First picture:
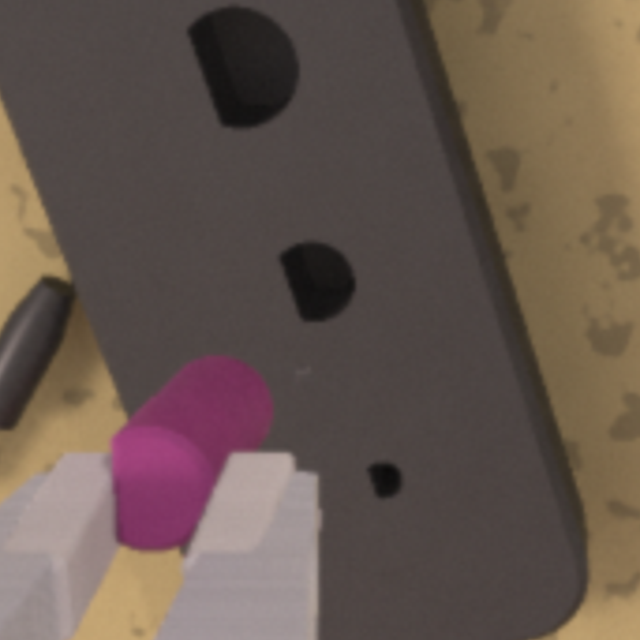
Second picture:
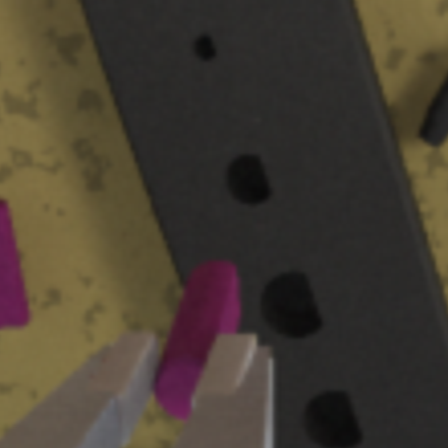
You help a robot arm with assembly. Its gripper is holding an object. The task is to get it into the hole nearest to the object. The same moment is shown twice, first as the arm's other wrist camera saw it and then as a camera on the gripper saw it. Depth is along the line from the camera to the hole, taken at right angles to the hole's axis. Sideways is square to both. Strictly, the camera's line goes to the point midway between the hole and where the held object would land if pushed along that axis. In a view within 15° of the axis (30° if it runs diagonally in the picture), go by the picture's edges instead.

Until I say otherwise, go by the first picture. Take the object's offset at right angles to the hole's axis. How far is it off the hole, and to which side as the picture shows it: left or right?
3.7 mm to the left
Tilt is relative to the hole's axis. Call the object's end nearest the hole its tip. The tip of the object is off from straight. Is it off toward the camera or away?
away
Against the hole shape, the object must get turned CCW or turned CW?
CCW
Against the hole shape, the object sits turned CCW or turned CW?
CW
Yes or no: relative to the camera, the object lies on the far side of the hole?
No
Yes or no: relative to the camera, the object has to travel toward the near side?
No
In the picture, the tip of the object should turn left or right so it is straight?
left
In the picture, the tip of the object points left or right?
right
